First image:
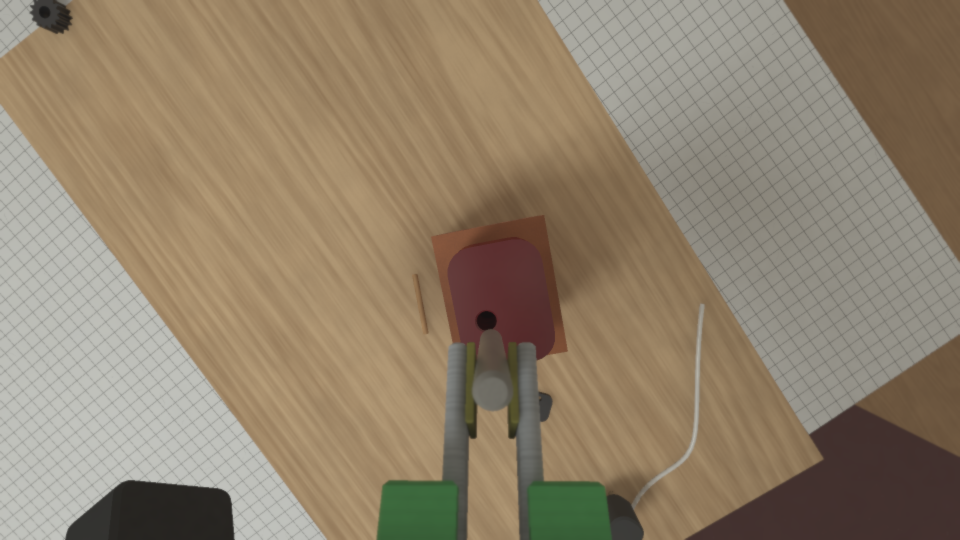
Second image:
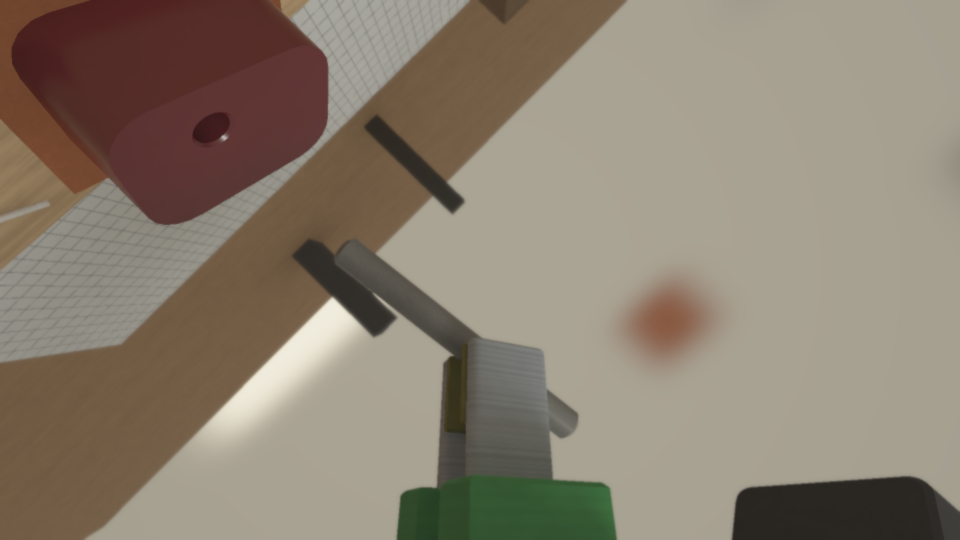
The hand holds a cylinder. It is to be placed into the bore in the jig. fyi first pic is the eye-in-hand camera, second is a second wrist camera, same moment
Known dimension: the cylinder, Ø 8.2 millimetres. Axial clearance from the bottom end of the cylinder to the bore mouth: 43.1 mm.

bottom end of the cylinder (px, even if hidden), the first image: [491, 339]
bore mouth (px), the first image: [486, 321]
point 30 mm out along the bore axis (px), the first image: [486, 338]
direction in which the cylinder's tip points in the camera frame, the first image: [0.02, 0.03, 1.00]
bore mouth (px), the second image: [214, 130]
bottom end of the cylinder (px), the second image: [342, 248]
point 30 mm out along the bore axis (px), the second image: [297, 213]
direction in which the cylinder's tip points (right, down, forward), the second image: [-0.78, -0.62, -0.06]
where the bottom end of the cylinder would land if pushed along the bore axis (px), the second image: [225, 132]
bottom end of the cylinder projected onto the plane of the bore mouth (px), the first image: [491, 315]
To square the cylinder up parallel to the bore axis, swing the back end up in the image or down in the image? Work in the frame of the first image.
down
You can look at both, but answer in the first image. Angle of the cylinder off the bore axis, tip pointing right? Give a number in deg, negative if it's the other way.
-0.2
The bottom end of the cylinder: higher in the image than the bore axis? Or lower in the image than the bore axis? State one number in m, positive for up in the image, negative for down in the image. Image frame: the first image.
0.0030
